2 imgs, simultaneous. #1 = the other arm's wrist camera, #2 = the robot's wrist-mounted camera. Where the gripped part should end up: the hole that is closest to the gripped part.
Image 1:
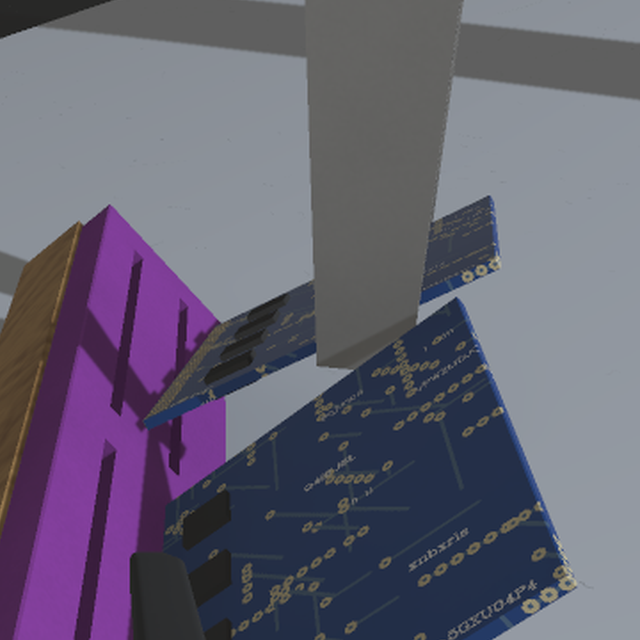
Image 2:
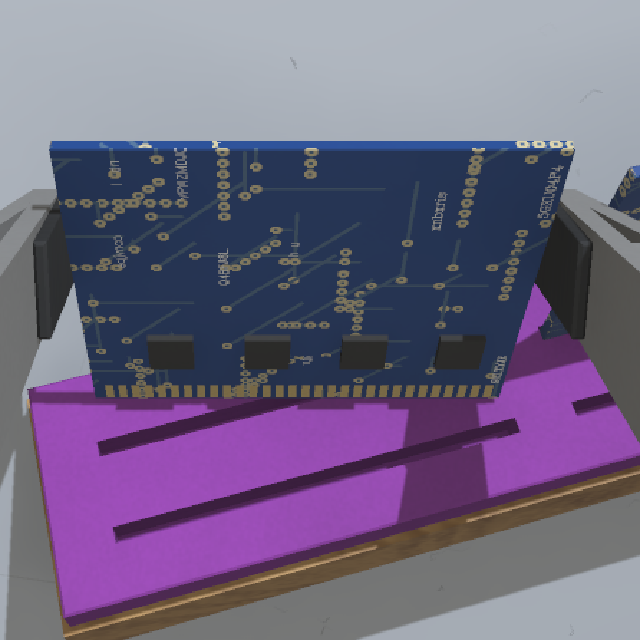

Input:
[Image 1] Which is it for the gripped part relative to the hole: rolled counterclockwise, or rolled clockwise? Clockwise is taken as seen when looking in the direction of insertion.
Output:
clockwise
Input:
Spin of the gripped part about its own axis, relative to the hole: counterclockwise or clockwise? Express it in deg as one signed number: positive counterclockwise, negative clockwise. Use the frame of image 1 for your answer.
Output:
-15
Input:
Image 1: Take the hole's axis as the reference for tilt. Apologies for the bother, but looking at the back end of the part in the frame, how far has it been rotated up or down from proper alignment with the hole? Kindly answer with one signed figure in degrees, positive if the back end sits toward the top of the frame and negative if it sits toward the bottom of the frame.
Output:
-11°
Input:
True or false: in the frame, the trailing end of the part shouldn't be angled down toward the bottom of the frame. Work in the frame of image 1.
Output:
True
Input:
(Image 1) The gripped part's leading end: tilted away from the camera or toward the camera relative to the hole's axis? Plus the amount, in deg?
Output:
1° toward
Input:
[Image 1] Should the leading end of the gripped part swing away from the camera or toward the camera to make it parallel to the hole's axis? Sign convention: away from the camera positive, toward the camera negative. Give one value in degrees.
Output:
1
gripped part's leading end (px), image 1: (185, 371)
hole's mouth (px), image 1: (179, 376)
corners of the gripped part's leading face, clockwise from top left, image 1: (214, 327), (218, 334), (148, 428), (143, 419)
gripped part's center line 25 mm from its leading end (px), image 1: (317, 309)
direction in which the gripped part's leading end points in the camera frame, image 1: [-0.84, 0.44, 0.33]
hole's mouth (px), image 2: (297, 397)
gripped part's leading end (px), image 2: (297, 394)
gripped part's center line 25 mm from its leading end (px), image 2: (302, 298)
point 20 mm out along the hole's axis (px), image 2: (301, 348)
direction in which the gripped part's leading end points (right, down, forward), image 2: [0.00, 0.71, 0.71]
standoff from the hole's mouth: 1.3 mm
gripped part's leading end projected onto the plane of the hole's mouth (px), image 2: (296, 397)
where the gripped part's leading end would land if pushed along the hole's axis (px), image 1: (179, 376)
